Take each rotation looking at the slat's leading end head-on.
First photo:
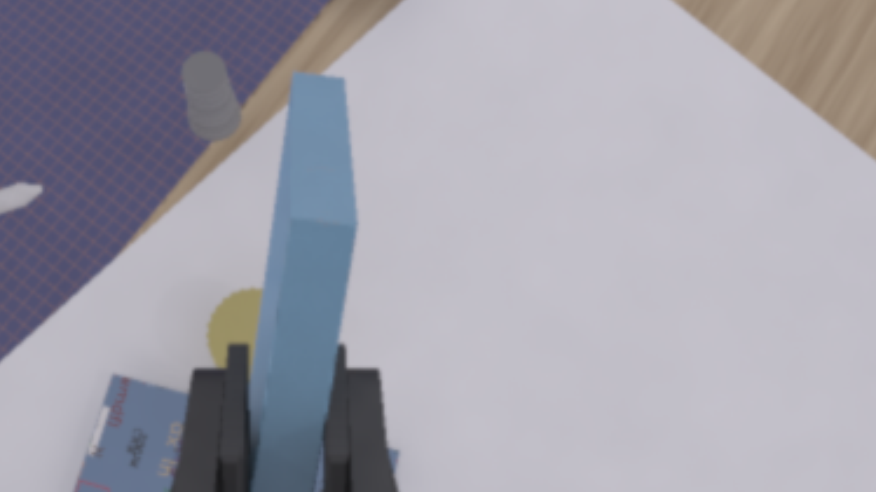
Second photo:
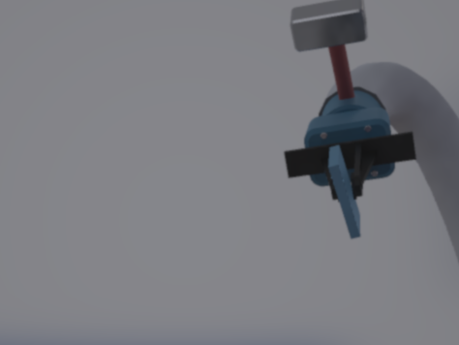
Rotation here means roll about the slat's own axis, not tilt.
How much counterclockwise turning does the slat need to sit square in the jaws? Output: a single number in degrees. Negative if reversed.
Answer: -7
